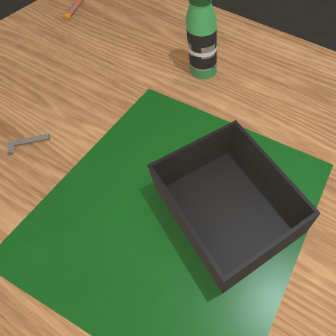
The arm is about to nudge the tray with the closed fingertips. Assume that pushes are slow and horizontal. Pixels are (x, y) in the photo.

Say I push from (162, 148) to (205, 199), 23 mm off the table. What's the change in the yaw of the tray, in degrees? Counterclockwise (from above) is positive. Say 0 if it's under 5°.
17
